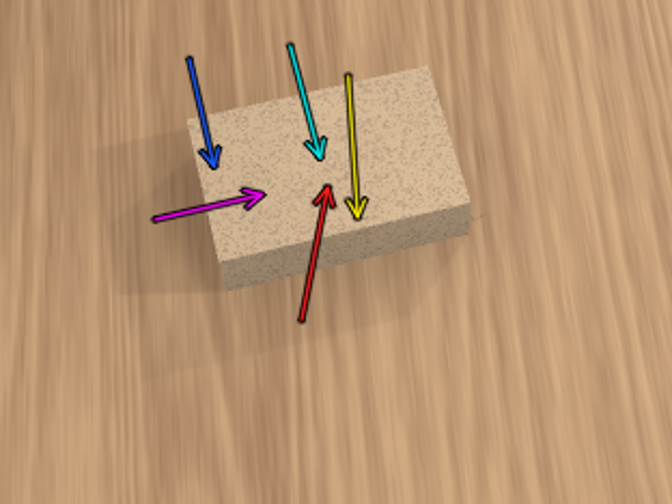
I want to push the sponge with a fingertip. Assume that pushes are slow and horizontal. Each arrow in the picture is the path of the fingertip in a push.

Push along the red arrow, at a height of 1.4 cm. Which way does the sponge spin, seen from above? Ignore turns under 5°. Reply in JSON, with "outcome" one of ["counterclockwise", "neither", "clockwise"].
{"outcome": "neither"}

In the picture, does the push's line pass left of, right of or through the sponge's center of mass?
Through it

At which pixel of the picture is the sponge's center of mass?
[328, 177]

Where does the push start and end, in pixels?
From [301, 320] to [327, 187]
